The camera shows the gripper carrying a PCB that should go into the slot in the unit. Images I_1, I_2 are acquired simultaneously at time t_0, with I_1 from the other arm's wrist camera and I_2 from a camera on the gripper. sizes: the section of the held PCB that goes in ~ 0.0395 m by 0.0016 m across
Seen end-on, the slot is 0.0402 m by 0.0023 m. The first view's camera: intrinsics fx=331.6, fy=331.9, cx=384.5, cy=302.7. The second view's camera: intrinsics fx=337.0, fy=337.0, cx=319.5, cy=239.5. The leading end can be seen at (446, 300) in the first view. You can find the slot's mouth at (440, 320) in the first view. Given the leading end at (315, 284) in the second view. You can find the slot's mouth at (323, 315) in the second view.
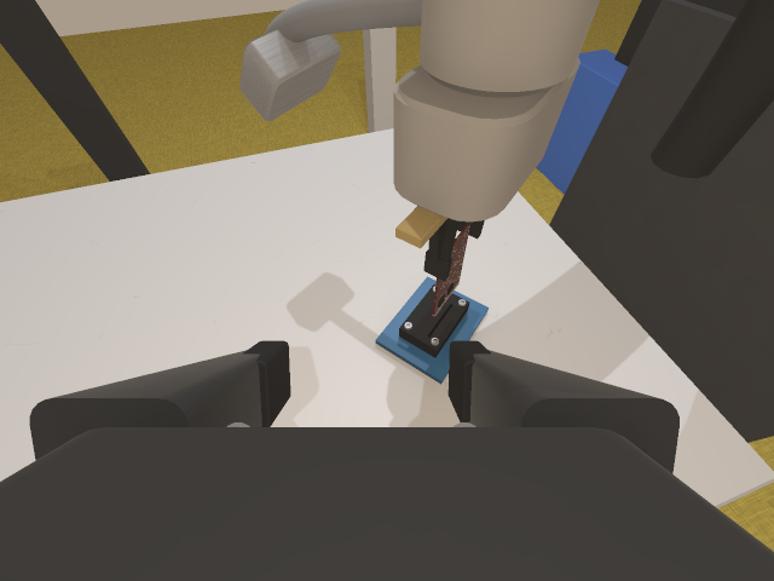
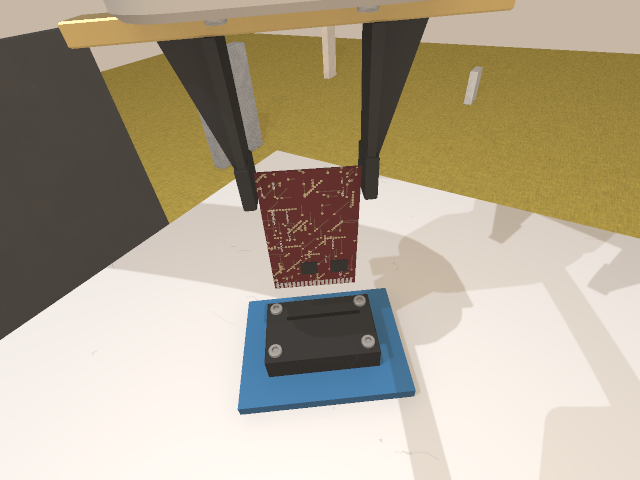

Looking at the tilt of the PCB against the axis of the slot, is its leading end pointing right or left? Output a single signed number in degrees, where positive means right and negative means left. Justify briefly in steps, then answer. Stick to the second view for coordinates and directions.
Leading end at (315, 284)
50 mm back along its center line: (310, 202)
If it were straight, that would be at (306, 201)
The difference has a component of 3.8 px right
At about 2.51 px/mm, that's 3.8 / 2.51 = 1.5 mm
Its upper end leans asin(1.5 / 50) = 2° that way, so its leading end points left
Answer: -2

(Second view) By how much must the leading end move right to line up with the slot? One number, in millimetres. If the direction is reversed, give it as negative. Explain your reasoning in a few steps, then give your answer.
Leading end at (315, 284), slot at (323, 315)
Gap along the axis ≈ 25.9 mm
Pushed straight in, it lands at (318, 315)
Its miss has a component of 5.0 px left
Scale that way ≈ 1.83 px/mm
Offset = 5.0 / 1.83 = 2.7 mm
Answer: 2.7

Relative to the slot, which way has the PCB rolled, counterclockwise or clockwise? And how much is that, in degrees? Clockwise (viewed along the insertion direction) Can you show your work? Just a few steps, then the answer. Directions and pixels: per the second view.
Across its leading end, its midline runs from (275, 287) to (354, 281)
Matched to the slot, that would run from (275, 287) to (354, 281)
So it's rolled about 0°
Answer: 0°
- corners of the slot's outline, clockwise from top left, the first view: (450, 303), (453, 304), (429, 337), (427, 336)
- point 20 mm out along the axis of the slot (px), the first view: (443, 306)
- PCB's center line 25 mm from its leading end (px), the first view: (449, 280)
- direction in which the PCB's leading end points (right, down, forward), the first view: [0.06, 0.57, 0.82]
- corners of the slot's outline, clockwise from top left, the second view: (286, 317), (359, 309), (360, 313), (286, 320)
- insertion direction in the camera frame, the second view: [0.06, 0.75, 0.66]
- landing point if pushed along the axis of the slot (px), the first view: (442, 317)
